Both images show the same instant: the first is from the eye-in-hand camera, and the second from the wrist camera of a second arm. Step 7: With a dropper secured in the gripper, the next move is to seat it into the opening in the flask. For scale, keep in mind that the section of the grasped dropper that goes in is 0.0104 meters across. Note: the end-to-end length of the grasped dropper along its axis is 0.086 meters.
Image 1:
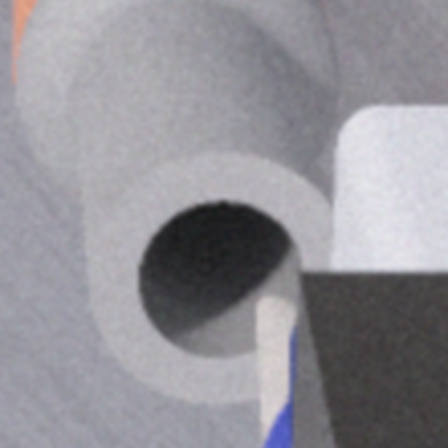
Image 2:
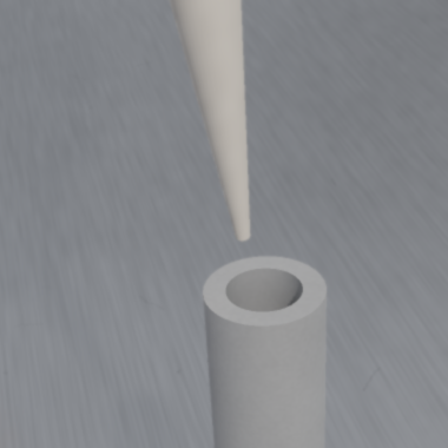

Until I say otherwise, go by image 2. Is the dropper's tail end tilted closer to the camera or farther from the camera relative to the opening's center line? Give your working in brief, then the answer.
Tip at (242, 236)
30 mm back along its center line: (213, 47)
If it were straight, that would be at (233, 31)
The difference has a component of 12.2 px closer to the camera
At about 2.99 px/mm, that's 12.2 / 2.99 = 4.1 mm
Its tail end leans asin(4.1 / 30) = 8° that way, so its tip points farther from the camera
Answer: Closer

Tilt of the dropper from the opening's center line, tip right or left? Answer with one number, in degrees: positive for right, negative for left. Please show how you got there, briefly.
Tip at (242, 236)
30 mm back along its center line: (213, 47)
If it were straight, that would be at (233, 31)
The difference has a component of 20.7 px left
At about 8.11 px/mm, that's 20.7 / 8.11 = 2.6 mm
Its tail end leans asin(2.6 / 30) = 5° that way, so its tip points right
Answer: 5

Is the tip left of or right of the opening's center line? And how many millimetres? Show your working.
Tip at (242, 236), opening at (264, 289)
Gap along the axis ≈ 9.0 mm
Pushed straight in, it lands at (245, 288)
Its miss has a component of 18.8 px left
Scale that way ≈ 6.86 px/mm
Offset = 18.8 / 6.86 = 2.7 mm
Answer: Left, 2.7 mm
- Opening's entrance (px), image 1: (221, 280)
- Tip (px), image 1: (271, 310)
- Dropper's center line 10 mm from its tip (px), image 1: (288, 336)
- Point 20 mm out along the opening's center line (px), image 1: (243, 380)
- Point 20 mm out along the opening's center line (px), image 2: (260, 167)
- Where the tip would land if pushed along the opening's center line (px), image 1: (260, 268)

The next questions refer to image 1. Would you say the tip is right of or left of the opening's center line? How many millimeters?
Right, 2.8 mm
